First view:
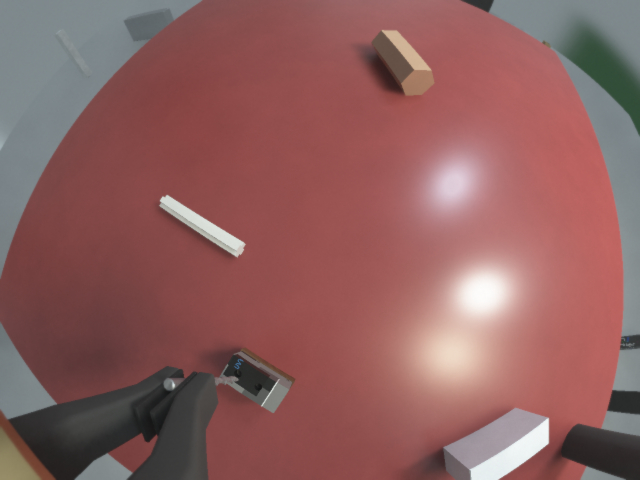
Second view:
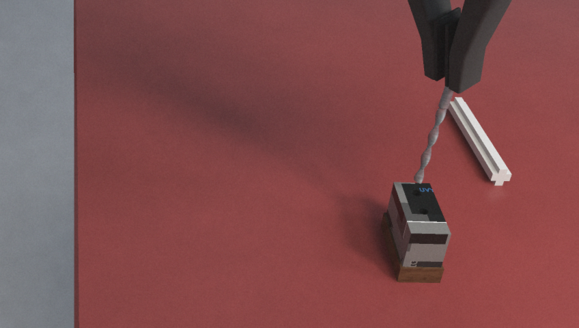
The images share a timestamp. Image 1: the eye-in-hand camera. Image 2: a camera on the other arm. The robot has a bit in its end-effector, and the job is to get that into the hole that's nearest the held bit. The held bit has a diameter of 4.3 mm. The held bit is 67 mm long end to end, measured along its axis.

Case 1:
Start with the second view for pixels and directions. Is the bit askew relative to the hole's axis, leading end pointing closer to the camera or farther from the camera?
Closer
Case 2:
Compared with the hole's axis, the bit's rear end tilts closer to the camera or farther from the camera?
Farther
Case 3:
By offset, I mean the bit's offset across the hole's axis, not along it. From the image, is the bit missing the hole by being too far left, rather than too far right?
Yes
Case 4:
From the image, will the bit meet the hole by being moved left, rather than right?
No
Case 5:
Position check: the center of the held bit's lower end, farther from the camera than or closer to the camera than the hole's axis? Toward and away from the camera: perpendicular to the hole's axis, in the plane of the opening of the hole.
Closer
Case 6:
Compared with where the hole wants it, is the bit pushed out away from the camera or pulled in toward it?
Pulled in
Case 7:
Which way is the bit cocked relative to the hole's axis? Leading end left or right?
Left
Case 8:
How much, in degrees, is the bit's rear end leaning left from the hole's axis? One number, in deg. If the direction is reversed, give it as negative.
-4
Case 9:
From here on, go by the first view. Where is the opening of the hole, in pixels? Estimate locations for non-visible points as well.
(237, 373)
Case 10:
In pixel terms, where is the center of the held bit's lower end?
(234, 379)
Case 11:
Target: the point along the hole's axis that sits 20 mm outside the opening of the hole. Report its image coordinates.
(226, 380)
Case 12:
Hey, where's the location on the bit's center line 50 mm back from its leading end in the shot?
(192, 383)
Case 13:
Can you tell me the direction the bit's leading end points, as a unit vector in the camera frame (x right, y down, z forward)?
[0.03, 0.47, 0.88]
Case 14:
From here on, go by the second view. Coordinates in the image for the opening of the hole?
(416, 192)
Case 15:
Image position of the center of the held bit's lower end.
(417, 181)
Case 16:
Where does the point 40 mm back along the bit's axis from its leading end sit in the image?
(445, 101)
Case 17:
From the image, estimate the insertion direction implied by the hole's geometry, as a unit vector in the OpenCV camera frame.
[-0.09, 0.82, 0.56]
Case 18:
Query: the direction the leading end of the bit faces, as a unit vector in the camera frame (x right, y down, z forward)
[-0.21, 0.87, 0.45]
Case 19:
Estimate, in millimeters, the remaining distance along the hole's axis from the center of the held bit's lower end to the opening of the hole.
7.6 mm
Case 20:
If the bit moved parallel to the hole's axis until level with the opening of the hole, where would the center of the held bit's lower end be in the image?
(414, 194)
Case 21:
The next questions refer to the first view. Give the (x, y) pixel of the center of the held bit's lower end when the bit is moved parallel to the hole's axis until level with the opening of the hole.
(238, 377)
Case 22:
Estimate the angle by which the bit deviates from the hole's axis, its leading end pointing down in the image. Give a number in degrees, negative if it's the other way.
9
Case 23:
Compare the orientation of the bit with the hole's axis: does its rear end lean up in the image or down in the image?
Up
